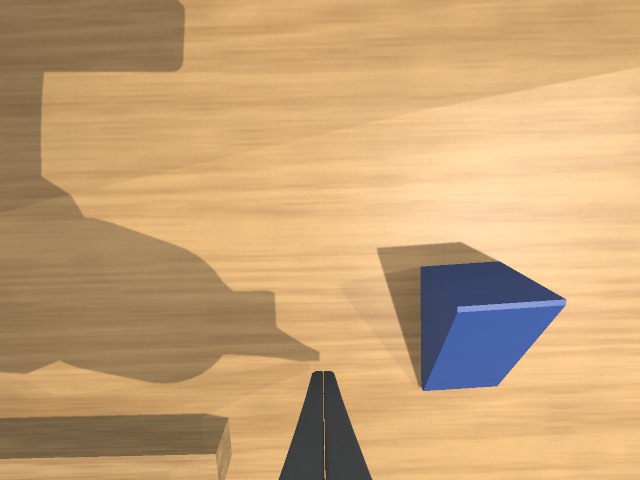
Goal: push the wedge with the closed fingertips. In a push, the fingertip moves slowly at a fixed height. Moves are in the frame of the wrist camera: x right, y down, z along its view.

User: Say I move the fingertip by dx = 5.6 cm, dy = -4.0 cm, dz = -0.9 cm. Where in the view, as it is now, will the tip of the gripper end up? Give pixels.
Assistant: (460, 287)

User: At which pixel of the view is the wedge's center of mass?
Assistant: (472, 324)

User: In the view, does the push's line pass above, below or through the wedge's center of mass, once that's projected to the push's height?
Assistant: Above it

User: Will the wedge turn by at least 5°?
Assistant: Yes
